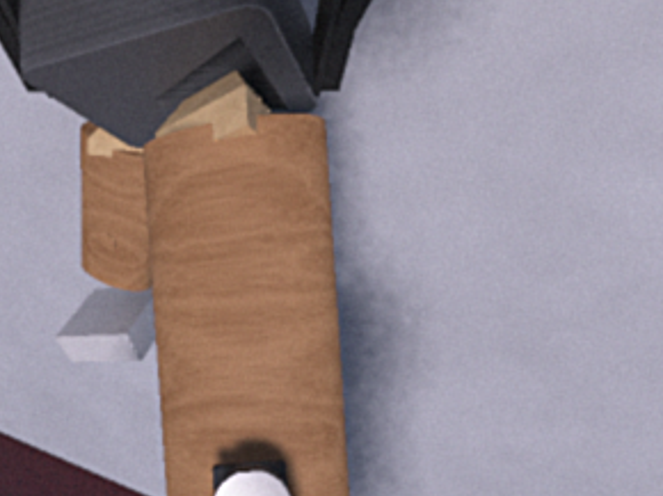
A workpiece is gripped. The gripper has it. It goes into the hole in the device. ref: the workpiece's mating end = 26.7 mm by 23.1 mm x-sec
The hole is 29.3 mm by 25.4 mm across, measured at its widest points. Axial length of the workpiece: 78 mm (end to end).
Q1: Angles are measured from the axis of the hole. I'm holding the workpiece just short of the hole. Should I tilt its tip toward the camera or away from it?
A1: Away from the camera.

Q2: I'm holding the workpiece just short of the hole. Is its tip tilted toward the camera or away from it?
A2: Toward the camera.

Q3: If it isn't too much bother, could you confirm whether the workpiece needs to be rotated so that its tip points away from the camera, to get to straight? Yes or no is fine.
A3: Yes
